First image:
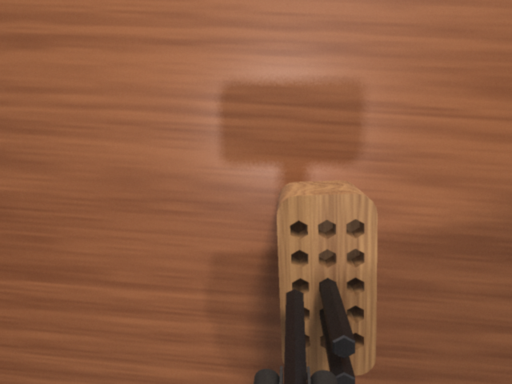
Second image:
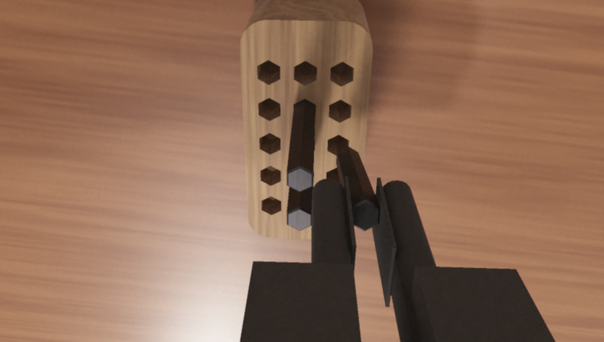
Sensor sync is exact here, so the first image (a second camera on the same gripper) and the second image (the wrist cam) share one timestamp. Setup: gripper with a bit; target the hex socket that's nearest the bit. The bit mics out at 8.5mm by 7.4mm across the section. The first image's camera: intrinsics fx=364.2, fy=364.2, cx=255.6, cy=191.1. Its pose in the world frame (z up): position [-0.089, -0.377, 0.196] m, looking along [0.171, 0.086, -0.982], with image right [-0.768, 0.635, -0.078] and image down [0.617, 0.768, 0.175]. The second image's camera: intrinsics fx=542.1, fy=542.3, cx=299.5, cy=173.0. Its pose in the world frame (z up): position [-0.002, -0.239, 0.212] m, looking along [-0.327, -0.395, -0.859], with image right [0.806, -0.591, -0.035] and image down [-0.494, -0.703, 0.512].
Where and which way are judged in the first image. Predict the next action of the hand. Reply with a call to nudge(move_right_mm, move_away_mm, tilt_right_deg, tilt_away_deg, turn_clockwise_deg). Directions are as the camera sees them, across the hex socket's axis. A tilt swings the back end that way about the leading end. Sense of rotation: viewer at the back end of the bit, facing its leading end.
nudge(2.8, 0.1, 2, -14, 0)
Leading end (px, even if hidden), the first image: (294, 296)
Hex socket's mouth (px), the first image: (300, 287)
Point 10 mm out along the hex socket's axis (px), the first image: (301, 297)
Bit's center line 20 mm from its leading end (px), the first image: (295, 331)
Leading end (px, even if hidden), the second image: (347, 157)
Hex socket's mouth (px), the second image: (338, 145)
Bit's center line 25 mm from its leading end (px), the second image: (353, 178)
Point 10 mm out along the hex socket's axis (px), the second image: (338, 159)
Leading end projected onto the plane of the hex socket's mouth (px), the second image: (346, 145)
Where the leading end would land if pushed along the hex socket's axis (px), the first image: (294, 287)
